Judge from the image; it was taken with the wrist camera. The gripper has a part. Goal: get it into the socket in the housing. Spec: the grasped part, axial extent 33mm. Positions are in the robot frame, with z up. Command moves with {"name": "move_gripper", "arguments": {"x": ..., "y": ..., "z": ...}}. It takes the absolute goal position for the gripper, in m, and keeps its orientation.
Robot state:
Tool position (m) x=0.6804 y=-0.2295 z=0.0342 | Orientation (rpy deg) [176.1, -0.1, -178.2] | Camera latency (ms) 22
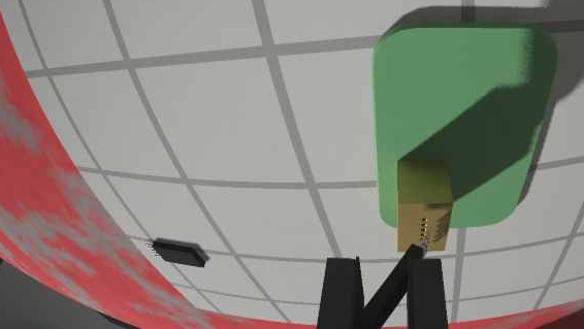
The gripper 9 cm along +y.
{"name": "move_gripper", "arguments": {"x": 0.6804, "y": -0.1395, "z": 0.0342}}
